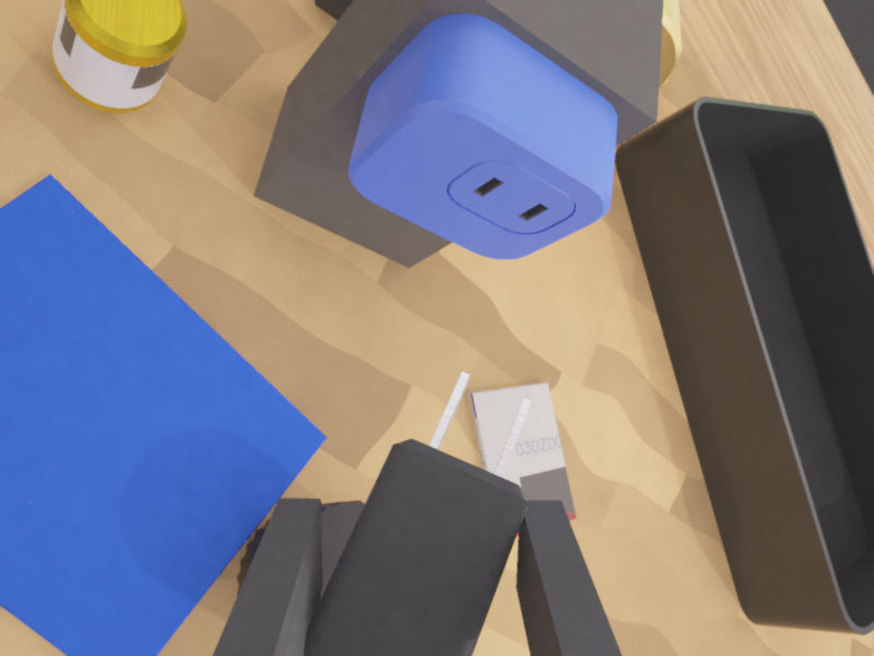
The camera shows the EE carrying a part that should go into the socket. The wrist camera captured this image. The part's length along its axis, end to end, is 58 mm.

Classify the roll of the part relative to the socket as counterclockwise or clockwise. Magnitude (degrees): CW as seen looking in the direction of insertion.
32 degrees counterclockwise
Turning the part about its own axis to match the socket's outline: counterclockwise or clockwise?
clockwise
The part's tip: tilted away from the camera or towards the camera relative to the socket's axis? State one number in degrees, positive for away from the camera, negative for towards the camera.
2
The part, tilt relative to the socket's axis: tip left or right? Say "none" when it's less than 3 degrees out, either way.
right
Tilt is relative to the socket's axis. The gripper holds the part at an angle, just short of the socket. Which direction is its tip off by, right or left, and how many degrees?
Right, 14 degrees
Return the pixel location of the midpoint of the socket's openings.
[511, 200]
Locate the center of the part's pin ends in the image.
[495, 389]
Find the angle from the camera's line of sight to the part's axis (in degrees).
69
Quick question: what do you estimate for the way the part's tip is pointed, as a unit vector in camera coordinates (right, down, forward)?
[0.39, -0.83, 0.39]
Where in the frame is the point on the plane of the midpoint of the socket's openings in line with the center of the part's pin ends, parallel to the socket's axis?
[521, 202]
